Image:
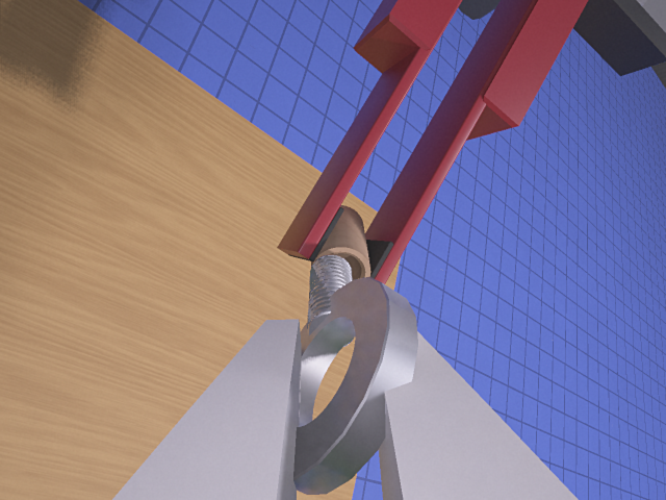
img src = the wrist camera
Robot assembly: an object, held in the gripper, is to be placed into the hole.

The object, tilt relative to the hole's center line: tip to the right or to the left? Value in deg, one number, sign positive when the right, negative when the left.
0

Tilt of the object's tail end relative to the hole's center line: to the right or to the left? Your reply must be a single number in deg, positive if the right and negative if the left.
0

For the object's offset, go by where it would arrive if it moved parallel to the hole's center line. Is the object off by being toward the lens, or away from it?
Toward the lens, 1.6 mm.

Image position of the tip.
(330, 271)

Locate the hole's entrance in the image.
(340, 273)

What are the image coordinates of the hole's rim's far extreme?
(341, 290)

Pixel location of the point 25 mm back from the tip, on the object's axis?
(332, 340)

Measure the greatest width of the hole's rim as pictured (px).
42

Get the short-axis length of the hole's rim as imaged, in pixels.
35

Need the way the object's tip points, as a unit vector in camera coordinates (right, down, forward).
[-0.01, -0.49, 0.87]

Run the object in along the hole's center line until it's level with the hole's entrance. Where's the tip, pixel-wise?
(330, 267)
